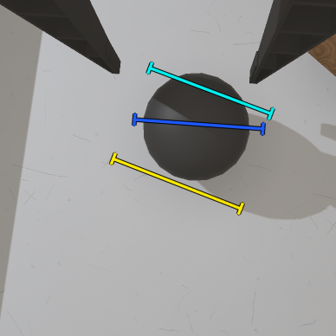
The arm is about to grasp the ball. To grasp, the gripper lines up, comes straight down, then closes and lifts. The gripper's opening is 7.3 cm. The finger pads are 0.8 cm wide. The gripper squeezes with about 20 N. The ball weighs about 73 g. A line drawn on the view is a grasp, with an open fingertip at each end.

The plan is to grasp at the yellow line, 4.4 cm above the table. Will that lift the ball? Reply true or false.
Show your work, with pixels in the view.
Open fingertips: [113, 158] and [240, 208]
Way in: clear.
Between the pads: nothing. They close 0.4 cm to the side of it.
Answer: false
